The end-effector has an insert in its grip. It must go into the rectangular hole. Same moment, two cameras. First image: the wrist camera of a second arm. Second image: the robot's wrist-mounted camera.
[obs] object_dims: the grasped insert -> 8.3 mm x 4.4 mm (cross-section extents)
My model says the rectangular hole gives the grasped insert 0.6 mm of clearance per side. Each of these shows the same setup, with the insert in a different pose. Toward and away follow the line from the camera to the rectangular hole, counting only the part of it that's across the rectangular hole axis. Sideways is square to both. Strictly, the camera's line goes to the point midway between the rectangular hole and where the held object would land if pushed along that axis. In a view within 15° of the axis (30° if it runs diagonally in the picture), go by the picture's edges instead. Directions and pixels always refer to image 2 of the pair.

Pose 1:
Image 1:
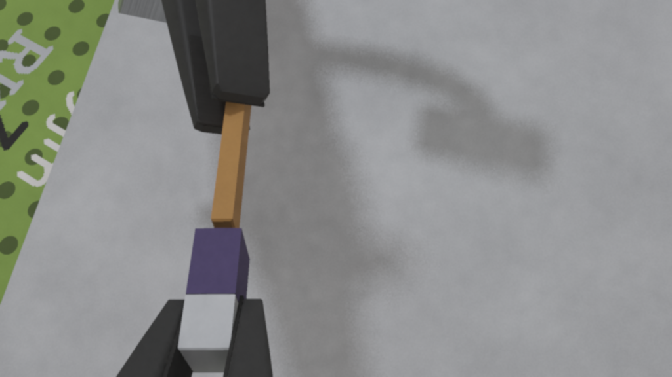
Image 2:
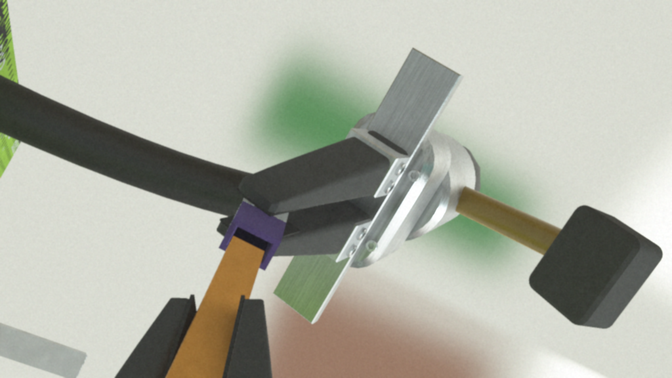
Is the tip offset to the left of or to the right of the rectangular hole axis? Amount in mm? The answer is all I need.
left, 1 mm
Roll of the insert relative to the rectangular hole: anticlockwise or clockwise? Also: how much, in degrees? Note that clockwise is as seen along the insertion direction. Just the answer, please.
0°
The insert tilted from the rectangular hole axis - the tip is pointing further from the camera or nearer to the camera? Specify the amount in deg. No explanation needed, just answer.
0°
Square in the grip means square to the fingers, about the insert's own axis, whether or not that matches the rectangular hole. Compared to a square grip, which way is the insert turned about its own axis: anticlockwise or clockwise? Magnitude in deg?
clockwise, 28°
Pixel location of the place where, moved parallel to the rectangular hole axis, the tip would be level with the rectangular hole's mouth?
[247, 244]

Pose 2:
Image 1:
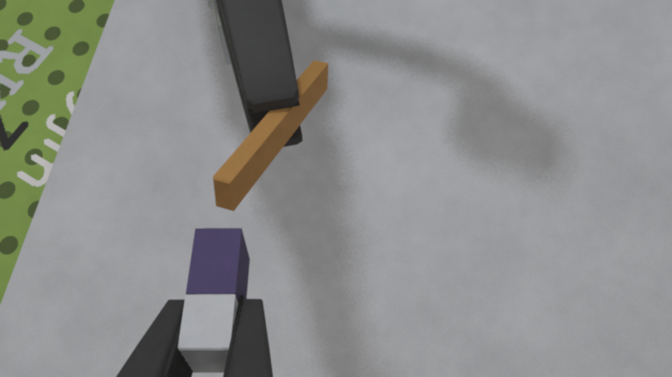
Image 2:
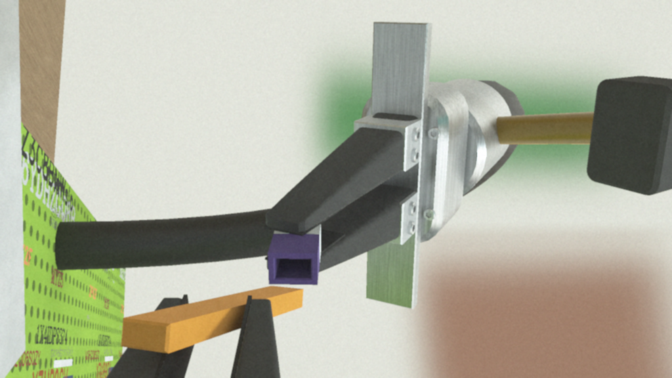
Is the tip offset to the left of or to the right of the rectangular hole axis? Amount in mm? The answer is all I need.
0 mm
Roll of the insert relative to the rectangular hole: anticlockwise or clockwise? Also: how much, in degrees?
0°
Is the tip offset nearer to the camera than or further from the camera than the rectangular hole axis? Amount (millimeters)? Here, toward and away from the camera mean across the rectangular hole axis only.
further, 2 mm
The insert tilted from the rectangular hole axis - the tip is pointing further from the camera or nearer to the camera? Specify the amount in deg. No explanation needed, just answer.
further, 18°
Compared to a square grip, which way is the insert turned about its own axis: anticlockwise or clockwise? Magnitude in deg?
clockwise, 3°
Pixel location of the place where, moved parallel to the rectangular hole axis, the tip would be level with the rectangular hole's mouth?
[291, 274]

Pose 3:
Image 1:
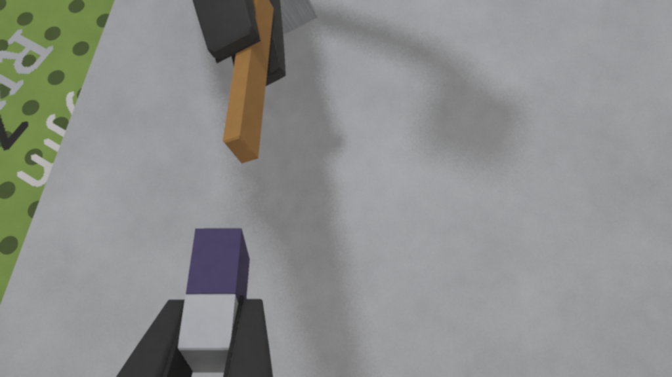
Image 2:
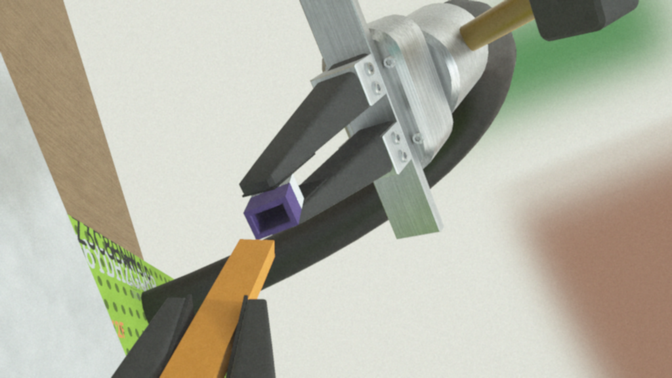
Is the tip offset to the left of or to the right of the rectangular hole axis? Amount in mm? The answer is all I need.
left, 1 mm
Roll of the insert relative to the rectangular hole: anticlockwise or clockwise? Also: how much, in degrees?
clockwise, 23°
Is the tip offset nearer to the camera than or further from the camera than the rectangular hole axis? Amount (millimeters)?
nearer, 1 mm
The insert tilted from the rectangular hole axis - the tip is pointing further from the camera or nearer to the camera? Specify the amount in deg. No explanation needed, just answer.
nearer, 3°
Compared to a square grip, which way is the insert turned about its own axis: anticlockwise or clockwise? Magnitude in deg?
0°
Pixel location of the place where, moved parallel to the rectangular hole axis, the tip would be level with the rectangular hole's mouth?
[269, 214]

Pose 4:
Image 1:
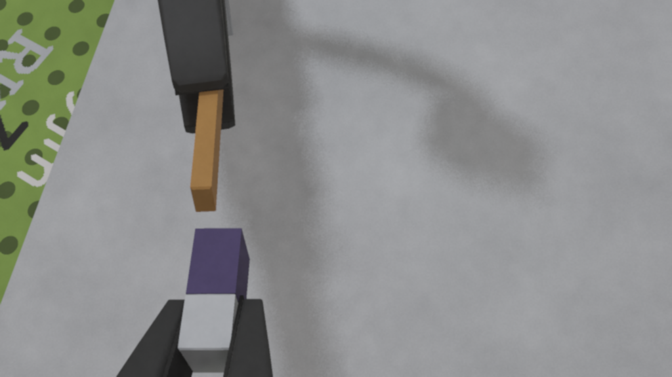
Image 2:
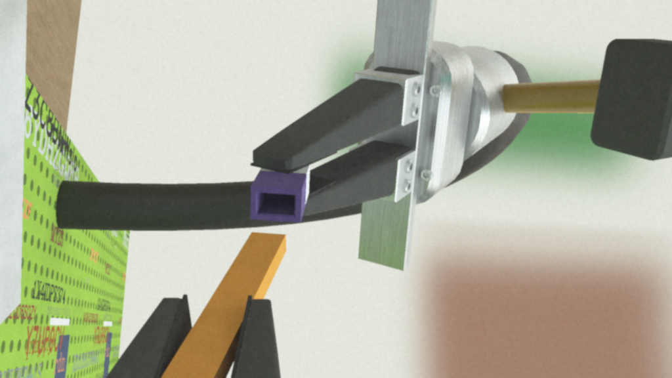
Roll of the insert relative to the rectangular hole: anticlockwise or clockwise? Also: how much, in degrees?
anticlockwise, 3°
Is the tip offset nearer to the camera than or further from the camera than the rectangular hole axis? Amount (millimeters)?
further, 5 mm
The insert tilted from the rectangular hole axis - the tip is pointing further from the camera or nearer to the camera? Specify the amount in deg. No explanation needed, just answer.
nearer, 6°
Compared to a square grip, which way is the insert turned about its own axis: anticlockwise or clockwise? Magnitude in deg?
0°
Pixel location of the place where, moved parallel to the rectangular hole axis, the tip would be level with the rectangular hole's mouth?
[275, 224]

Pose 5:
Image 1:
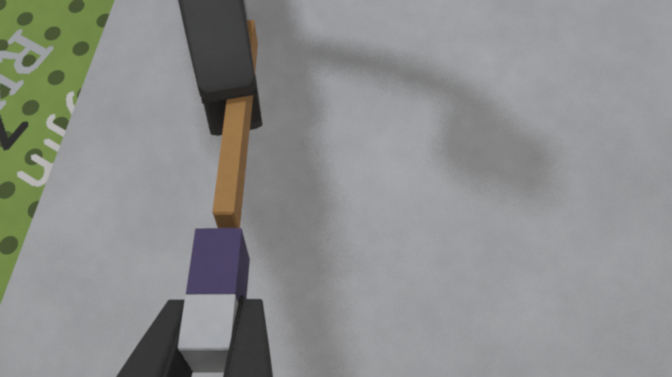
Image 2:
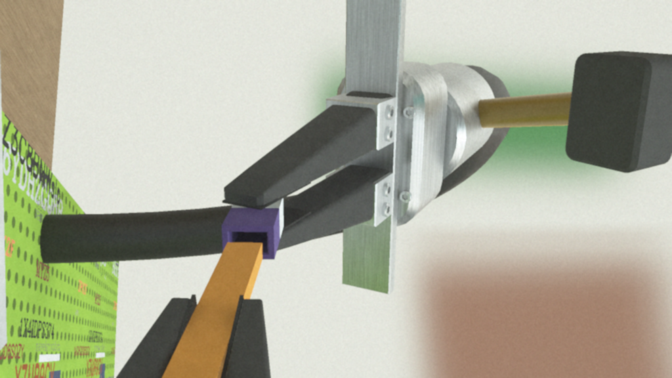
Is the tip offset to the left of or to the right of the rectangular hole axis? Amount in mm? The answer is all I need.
0 mm
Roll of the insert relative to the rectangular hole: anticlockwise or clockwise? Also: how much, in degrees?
0°
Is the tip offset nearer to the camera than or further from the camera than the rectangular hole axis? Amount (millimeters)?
0 mm
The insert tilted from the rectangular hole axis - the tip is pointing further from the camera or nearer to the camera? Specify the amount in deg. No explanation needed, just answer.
0°
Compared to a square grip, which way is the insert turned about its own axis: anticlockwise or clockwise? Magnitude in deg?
0°
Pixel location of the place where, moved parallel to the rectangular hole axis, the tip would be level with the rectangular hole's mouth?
[248, 242]

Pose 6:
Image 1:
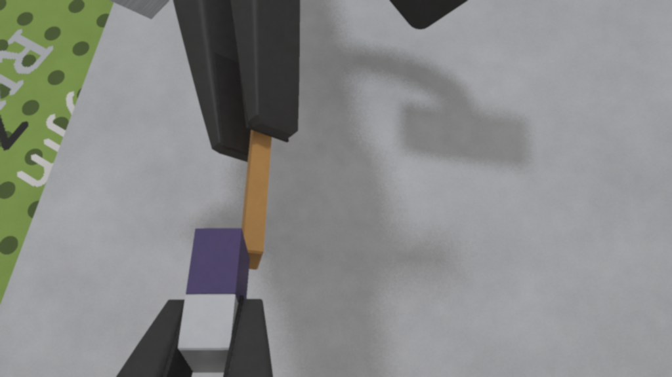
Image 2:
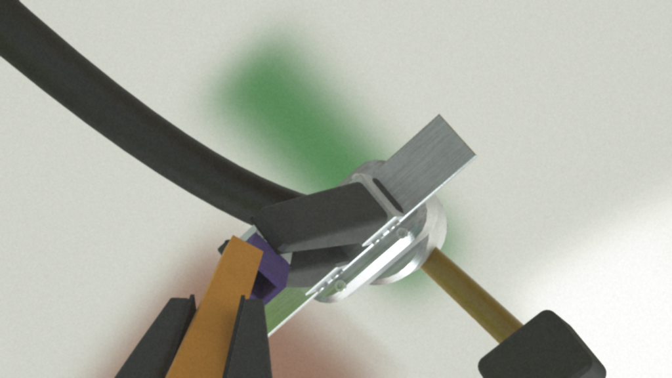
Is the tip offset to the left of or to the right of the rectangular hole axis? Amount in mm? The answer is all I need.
left, 5 mm
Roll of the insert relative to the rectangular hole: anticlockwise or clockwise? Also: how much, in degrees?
anticlockwise, 15°
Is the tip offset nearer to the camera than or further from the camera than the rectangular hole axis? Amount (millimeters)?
nearer, 7 mm
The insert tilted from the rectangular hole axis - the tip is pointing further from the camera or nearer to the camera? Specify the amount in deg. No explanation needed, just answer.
0°
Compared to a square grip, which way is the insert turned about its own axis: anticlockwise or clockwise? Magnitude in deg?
clockwise, 31°
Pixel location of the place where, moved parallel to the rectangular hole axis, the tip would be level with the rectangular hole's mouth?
[244, 249]
